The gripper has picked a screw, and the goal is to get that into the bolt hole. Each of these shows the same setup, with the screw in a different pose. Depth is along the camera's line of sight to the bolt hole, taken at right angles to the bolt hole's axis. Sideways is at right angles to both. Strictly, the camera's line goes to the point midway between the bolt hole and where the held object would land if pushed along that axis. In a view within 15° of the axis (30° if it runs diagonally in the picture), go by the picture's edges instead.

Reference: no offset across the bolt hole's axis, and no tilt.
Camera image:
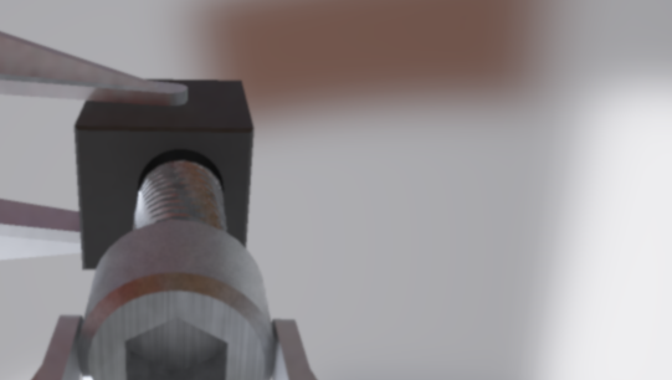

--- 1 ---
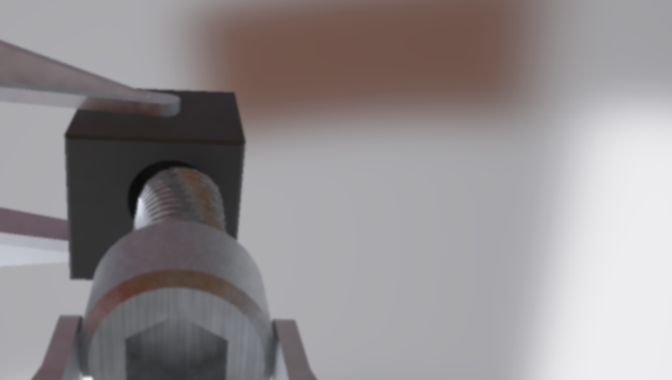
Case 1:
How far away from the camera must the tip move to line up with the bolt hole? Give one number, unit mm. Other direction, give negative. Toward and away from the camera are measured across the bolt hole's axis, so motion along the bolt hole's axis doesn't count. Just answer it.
0.2

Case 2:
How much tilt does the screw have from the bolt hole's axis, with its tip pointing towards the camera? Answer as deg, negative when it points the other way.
-1
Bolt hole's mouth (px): [170, 201]
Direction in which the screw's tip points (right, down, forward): [0.02, -0.43, 0.90]

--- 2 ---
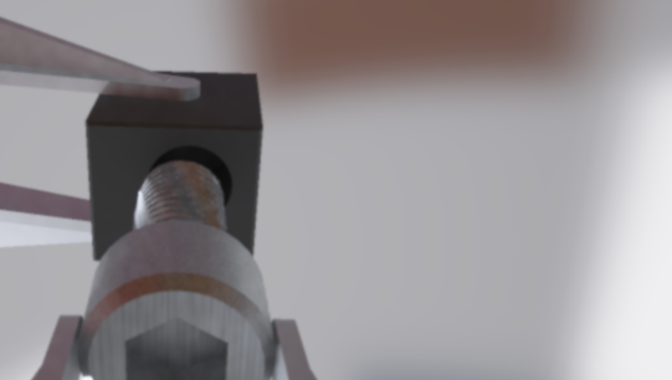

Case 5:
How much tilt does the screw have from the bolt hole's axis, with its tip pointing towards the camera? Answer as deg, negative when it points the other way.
-2
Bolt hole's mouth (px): [189, 185]
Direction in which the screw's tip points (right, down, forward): [0.02, -0.46, 0.89]

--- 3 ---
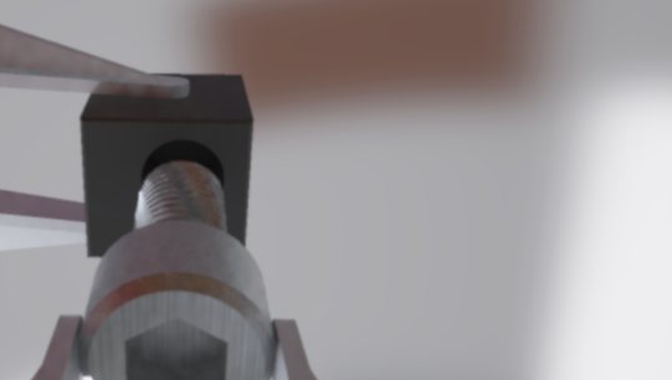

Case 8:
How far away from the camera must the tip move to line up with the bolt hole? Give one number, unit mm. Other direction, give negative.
-0.1

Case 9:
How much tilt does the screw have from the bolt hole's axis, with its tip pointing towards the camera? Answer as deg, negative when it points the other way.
0
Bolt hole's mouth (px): [182, 179]
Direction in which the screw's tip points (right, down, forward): [0.02, -0.46, 0.89]

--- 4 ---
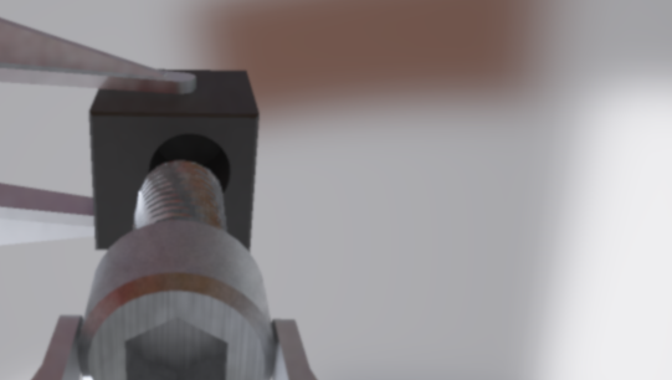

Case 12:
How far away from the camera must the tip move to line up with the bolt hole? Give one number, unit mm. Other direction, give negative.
-0.3

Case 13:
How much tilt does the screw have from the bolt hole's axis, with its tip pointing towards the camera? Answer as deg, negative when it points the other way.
0
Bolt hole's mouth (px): [189, 172]
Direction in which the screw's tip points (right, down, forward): [0.02, -0.46, 0.89]

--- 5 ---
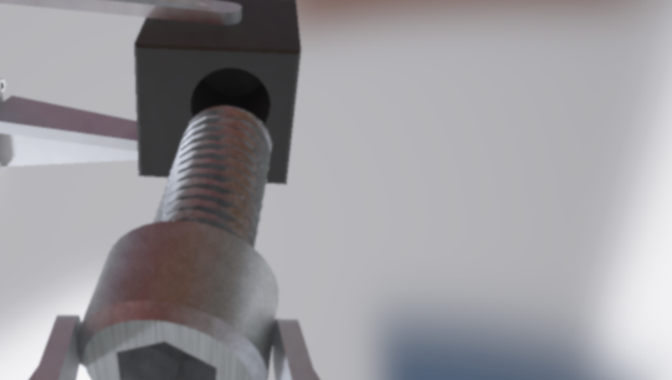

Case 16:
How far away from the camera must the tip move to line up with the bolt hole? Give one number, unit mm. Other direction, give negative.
5.5

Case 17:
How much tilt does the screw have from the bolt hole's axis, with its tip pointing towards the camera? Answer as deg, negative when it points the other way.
9
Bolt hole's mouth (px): [230, 106]
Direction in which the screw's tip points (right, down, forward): [0.21, -0.68, 0.70]

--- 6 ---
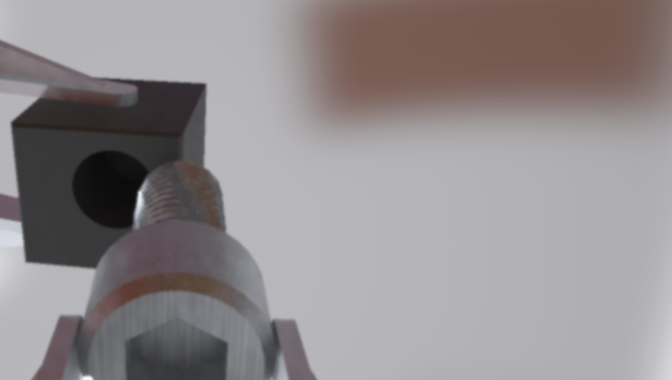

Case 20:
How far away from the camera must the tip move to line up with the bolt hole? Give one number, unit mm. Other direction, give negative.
7.8

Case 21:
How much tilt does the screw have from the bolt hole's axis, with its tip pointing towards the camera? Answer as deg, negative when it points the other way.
-4
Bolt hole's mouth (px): [113, 190]
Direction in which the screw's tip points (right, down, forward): [0.02, -0.46, 0.89]

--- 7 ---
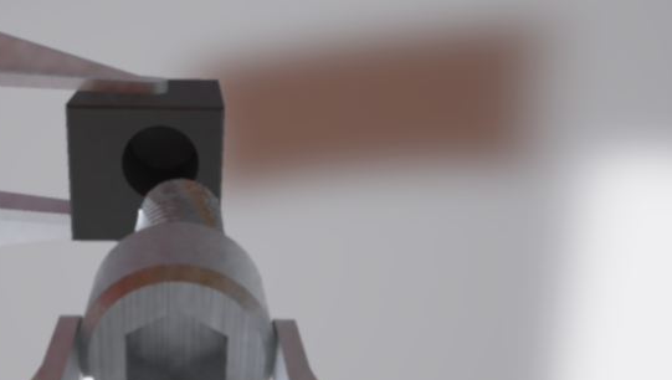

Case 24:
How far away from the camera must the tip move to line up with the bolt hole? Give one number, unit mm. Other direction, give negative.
-5.3

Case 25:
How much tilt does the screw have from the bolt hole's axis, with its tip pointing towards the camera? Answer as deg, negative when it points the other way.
0
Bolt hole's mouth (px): [160, 163]
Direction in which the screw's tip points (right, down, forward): [0.02, -0.38, 0.92]
